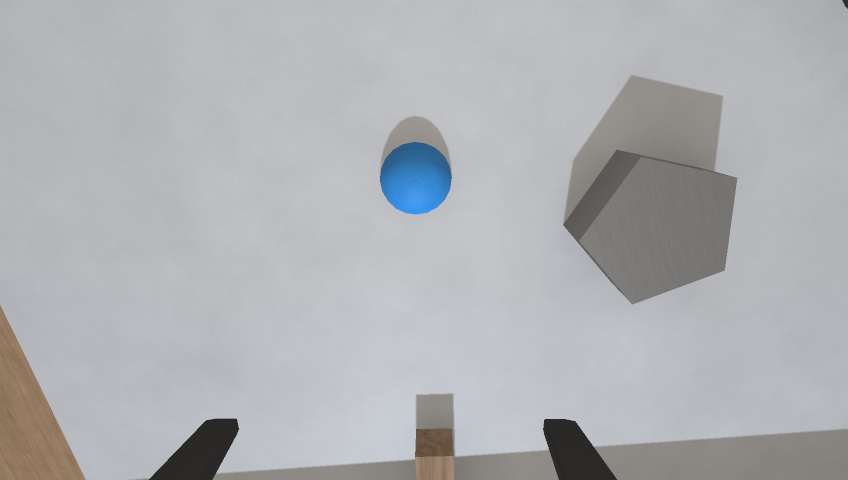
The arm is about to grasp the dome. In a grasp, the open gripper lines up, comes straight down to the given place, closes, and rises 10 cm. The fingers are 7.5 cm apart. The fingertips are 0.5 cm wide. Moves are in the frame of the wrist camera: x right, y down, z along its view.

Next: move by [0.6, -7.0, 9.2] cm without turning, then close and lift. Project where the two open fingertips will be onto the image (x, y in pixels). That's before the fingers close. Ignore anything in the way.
[338, 187] and [499, 186]

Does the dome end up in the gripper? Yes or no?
No
